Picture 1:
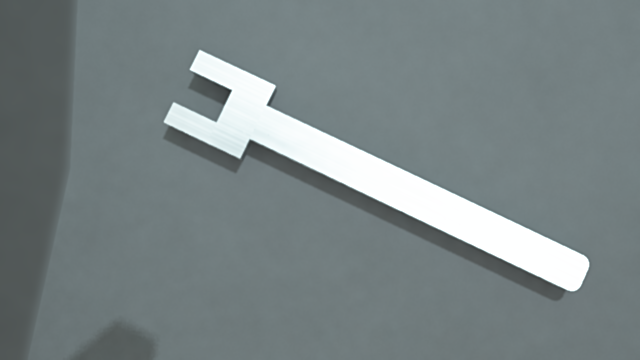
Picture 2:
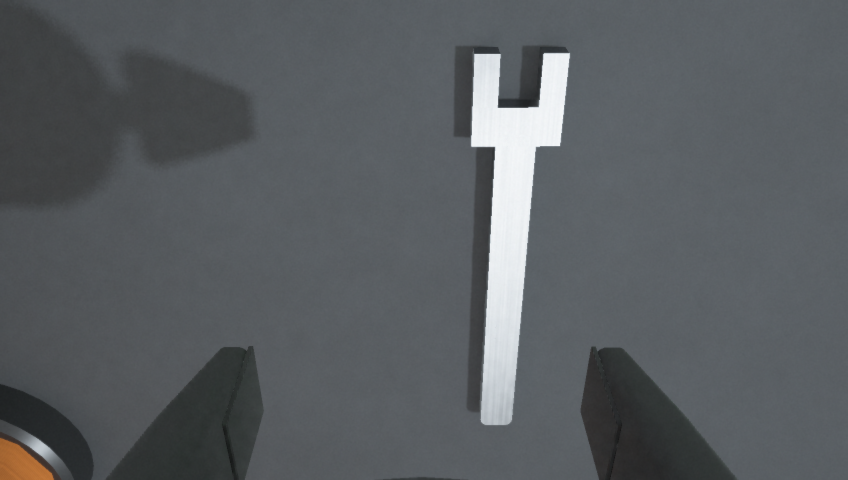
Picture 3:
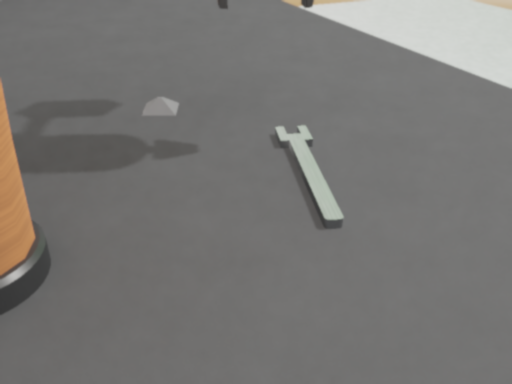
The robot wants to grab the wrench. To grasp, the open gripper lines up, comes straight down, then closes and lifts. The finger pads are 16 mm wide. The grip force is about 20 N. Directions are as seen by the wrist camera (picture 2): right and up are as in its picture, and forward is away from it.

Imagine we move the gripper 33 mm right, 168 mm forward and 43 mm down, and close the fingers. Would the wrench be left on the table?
No.

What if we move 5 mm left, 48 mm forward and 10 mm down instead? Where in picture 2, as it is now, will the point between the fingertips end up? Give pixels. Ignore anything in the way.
(402, 380)

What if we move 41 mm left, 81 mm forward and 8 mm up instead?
(291, 298)

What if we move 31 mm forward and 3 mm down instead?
(422, 366)

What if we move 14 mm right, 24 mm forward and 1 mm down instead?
(486, 361)
